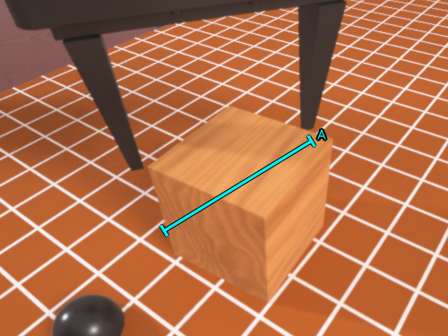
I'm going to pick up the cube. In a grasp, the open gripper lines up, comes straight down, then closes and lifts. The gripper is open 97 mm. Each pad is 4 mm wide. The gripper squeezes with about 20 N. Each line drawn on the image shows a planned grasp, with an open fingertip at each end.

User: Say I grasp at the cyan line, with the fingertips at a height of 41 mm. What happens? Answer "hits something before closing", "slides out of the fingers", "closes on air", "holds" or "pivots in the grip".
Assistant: holds
